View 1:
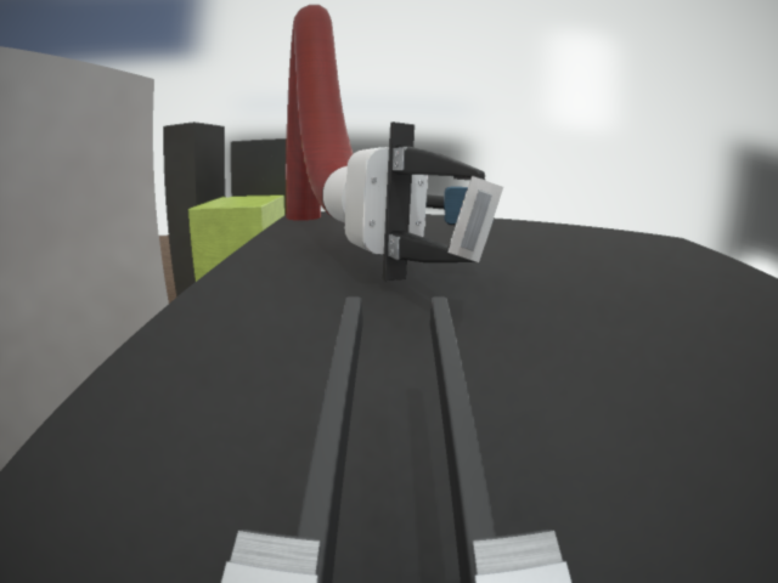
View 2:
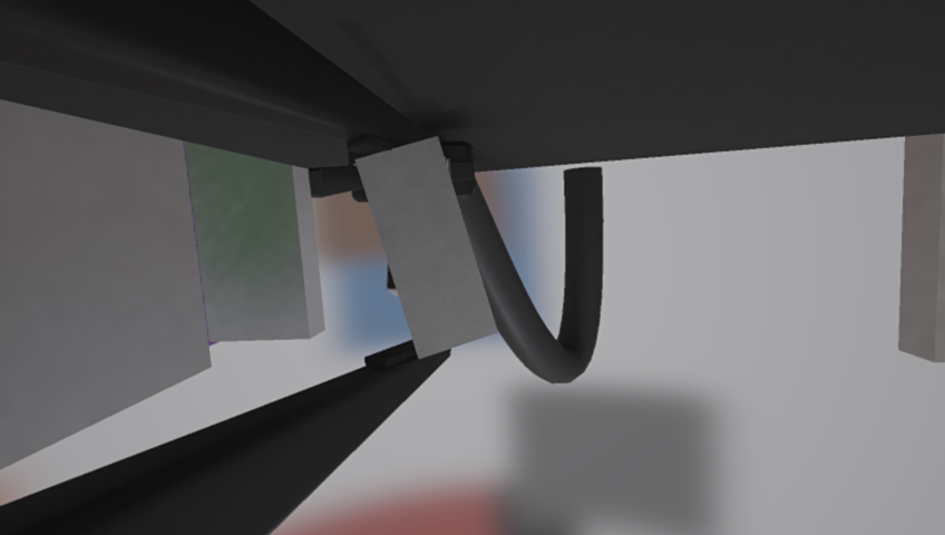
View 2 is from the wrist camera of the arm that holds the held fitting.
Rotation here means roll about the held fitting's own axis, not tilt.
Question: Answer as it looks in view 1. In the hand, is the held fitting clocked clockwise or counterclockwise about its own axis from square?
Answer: clockwise
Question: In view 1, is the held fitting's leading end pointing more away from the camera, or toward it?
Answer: toward
